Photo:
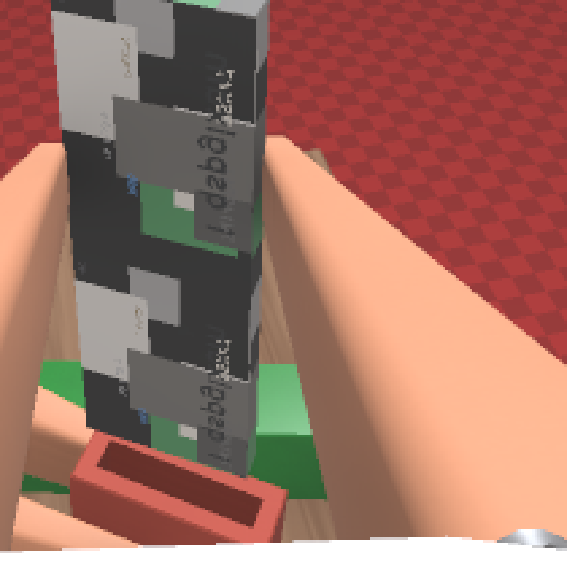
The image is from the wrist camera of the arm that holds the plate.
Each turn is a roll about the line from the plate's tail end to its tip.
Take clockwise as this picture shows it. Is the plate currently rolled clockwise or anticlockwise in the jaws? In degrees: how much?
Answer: Clockwise, 23°
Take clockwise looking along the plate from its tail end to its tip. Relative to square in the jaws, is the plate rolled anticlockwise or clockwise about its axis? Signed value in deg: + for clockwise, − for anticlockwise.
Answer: 23
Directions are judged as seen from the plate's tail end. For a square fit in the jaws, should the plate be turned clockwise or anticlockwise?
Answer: Anticlockwise
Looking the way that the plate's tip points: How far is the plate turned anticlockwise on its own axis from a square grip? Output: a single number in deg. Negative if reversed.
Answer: -23
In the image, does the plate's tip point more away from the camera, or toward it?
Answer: Away
